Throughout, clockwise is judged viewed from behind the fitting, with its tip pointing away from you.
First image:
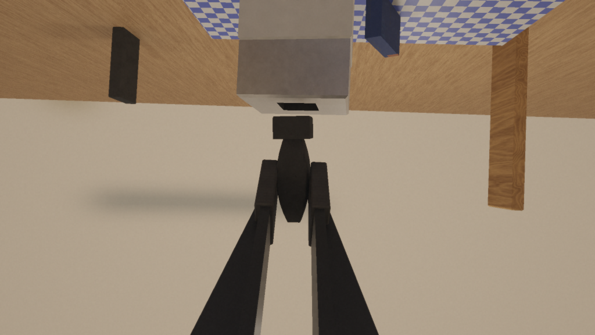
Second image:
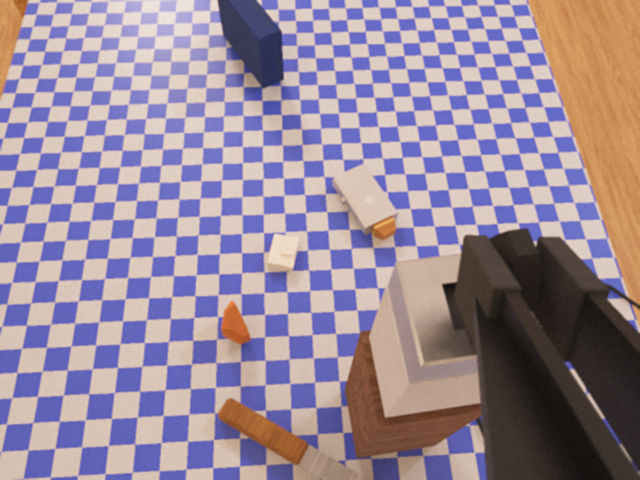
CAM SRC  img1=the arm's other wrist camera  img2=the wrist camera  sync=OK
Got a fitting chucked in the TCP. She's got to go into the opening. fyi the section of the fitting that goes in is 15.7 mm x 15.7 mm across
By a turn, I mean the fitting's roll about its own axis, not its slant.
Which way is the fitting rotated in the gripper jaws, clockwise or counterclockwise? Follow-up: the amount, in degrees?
counterclockwise, 8 deg

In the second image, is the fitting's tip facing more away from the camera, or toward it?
away
